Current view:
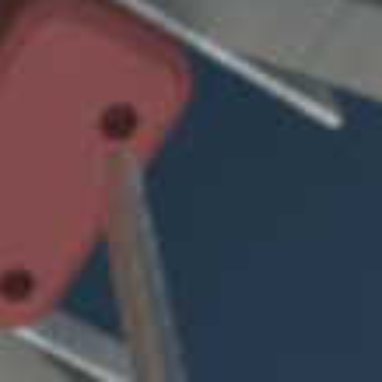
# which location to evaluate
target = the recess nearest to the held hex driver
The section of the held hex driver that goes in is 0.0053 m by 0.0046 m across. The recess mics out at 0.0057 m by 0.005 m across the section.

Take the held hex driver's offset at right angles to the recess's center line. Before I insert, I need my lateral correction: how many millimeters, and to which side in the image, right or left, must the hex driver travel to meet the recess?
1 mm, right
